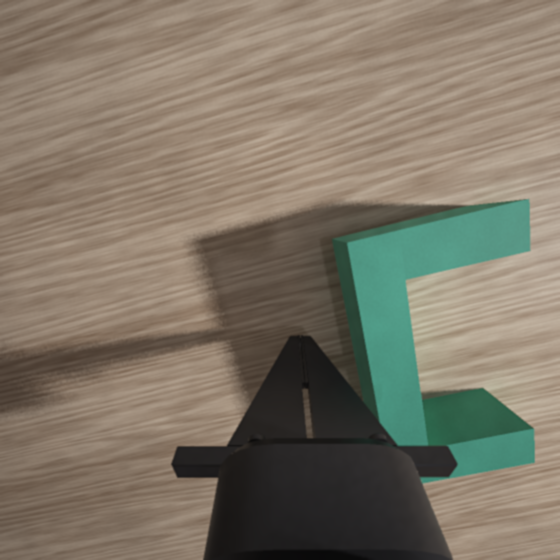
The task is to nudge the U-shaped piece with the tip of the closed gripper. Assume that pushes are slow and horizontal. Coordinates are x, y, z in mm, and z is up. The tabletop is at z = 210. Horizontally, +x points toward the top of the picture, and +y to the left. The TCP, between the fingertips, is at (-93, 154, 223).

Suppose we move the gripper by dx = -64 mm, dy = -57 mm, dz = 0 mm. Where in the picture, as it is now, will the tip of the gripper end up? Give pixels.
(395, 438)

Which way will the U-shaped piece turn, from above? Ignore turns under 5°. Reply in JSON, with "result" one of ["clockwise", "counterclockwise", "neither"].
{"result": "counterclockwise"}

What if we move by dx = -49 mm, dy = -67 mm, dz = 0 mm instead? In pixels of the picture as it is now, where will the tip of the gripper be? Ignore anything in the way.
(414, 416)
